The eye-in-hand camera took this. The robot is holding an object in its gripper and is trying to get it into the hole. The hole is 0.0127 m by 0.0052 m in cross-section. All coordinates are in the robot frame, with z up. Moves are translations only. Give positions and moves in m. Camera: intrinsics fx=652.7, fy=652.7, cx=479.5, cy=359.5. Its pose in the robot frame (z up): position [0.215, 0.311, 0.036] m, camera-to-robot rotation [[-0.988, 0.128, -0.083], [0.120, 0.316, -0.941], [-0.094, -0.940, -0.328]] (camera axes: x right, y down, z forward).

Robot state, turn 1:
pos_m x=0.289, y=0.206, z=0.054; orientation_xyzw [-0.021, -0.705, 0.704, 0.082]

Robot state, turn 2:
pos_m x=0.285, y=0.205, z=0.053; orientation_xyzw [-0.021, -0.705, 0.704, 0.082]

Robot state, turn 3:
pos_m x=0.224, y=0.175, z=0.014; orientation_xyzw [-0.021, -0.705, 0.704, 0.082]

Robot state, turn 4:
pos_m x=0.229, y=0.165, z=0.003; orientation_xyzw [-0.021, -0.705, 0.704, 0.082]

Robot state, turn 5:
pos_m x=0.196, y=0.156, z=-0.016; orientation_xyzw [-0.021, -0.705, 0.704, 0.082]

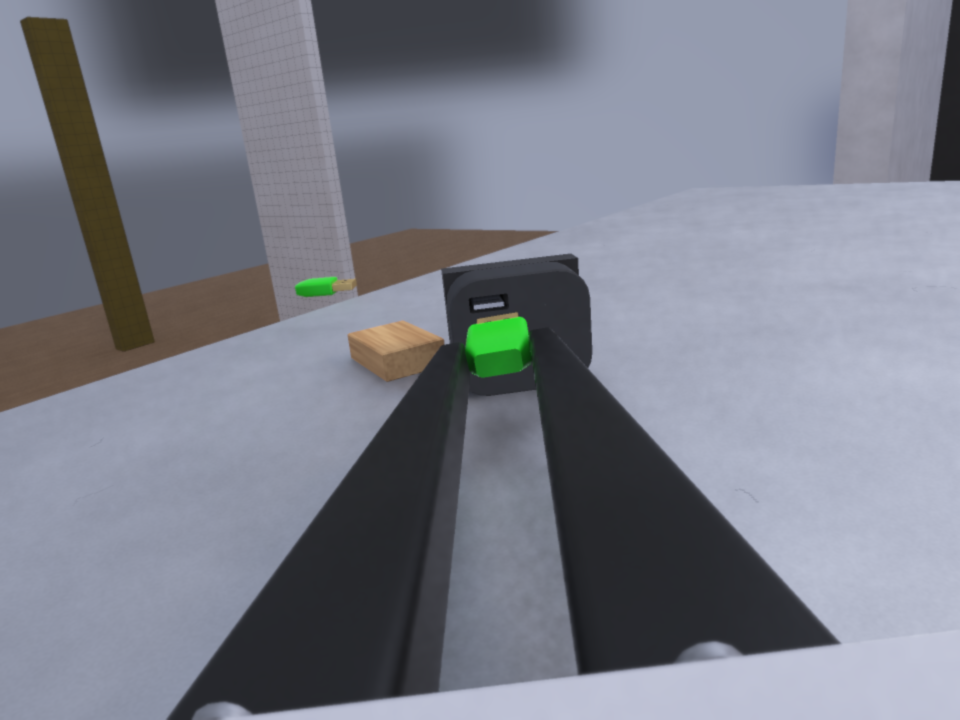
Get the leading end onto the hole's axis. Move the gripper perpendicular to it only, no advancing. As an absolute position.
x=0.196, y=0.156, z=-0.015

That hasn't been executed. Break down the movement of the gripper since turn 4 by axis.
x=-0.033, y=-0.009, z=-0.019

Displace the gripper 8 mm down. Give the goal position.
x=0.196, y=0.156, z=-0.024
